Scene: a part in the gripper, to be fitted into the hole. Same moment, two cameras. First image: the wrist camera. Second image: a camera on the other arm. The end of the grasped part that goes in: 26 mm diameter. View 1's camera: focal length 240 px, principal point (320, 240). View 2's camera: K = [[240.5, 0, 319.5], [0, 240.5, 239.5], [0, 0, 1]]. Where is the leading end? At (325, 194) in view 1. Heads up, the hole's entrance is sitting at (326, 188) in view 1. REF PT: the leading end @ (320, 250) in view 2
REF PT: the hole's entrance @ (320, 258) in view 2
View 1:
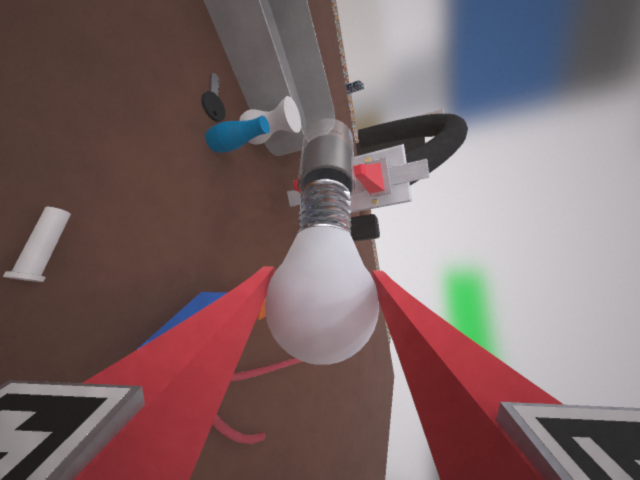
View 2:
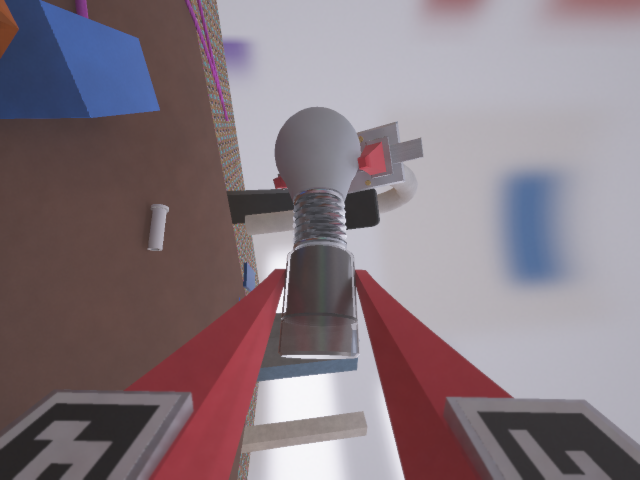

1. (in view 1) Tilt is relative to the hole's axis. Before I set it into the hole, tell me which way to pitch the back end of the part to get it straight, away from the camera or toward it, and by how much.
Toward the camera by 7°
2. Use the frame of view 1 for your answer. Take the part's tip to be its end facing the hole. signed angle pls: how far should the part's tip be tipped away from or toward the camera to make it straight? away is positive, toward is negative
+7°
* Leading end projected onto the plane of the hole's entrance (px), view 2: (319, 258)
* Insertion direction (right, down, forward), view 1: [0.04, -0.84, 0.54]
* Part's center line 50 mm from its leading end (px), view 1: (322, 290)
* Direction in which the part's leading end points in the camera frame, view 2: [0.02, 0.93, -0.37]
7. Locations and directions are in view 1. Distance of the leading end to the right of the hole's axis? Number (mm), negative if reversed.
-0.3
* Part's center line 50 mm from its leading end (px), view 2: (317, 162)
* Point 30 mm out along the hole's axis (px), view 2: (321, 205)
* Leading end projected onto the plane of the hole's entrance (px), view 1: (325, 188)
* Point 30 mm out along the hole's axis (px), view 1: (324, 235)
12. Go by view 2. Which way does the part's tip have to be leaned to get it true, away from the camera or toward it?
Toward
